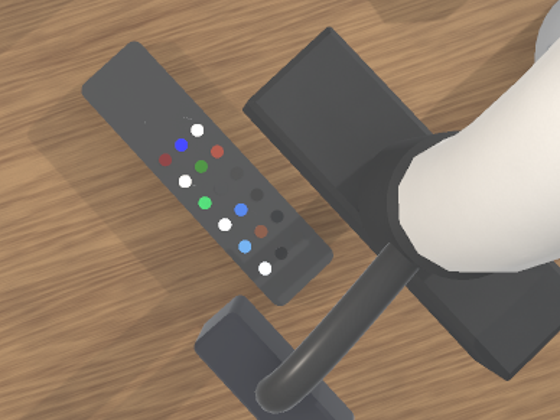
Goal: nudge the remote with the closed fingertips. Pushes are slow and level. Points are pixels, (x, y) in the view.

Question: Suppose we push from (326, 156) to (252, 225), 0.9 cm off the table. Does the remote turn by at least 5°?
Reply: Yes
